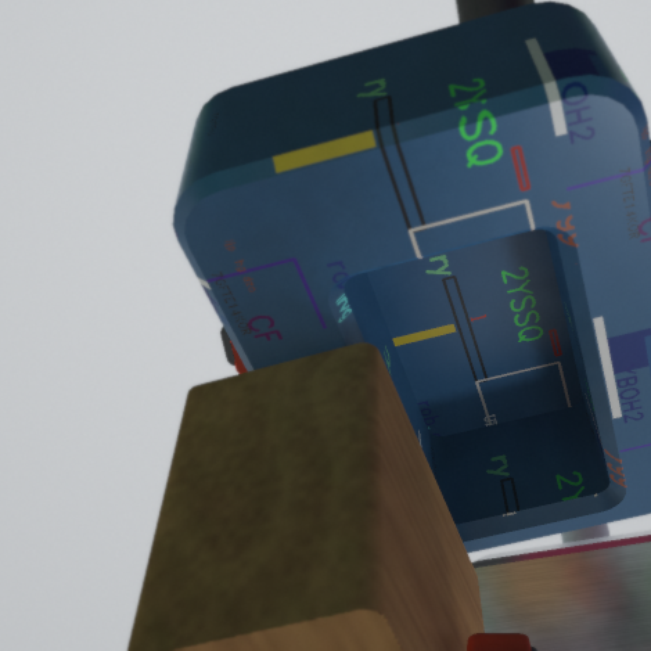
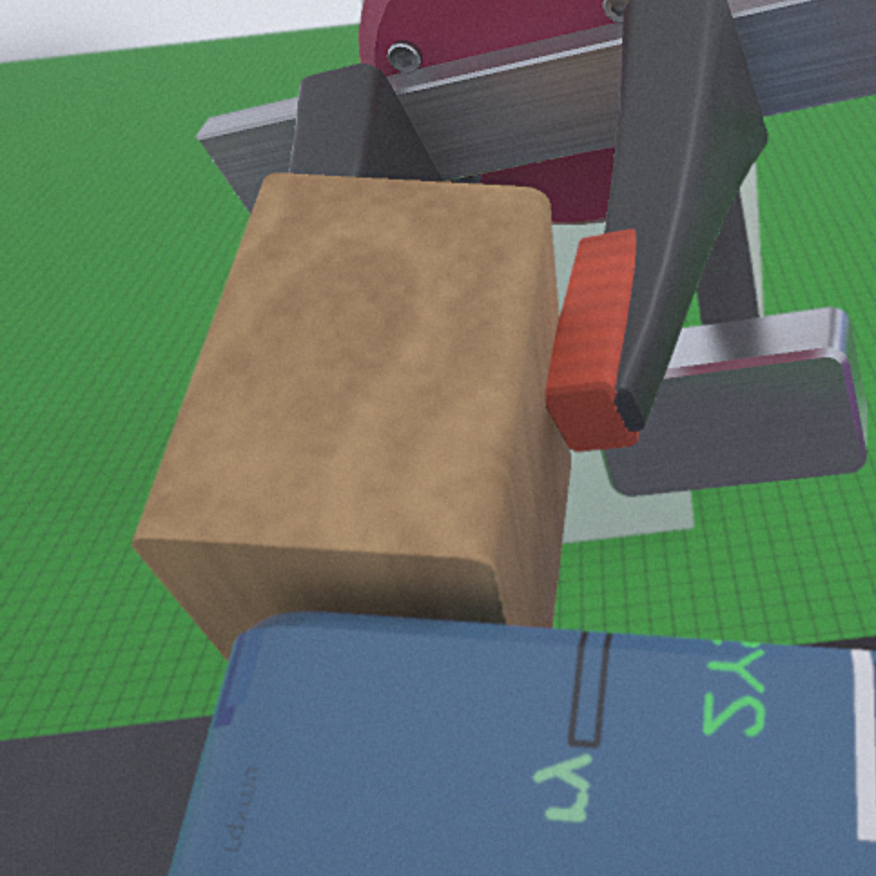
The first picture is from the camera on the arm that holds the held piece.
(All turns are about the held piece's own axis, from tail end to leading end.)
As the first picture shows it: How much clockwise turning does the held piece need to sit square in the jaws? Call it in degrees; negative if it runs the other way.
20
